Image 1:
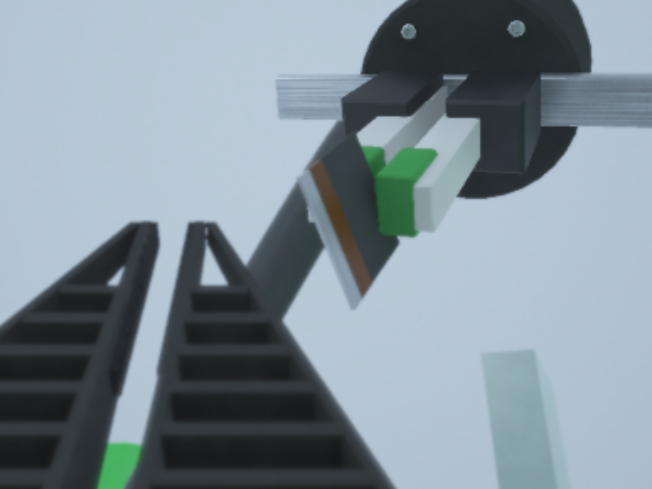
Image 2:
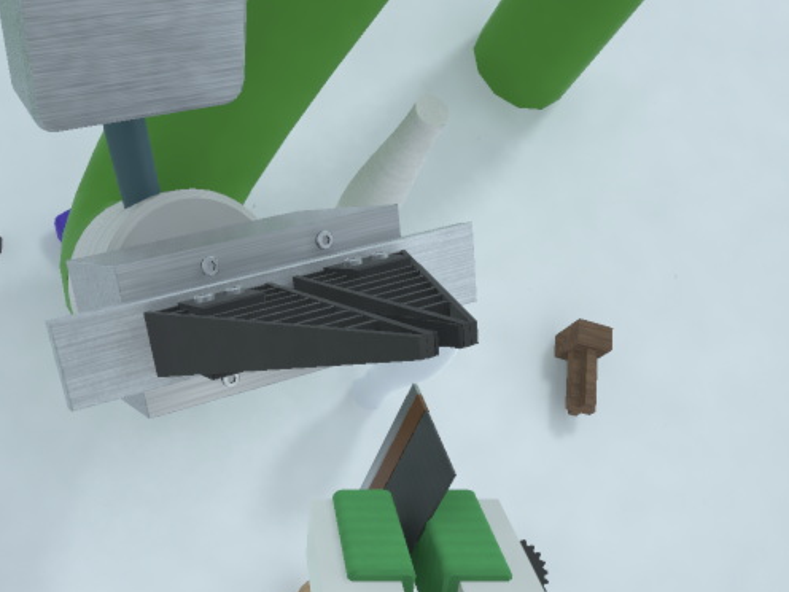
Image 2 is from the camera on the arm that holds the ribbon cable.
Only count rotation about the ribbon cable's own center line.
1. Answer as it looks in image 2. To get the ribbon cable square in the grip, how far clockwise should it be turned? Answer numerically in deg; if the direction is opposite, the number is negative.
-19
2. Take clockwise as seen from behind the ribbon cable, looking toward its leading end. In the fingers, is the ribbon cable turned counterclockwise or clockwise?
clockwise
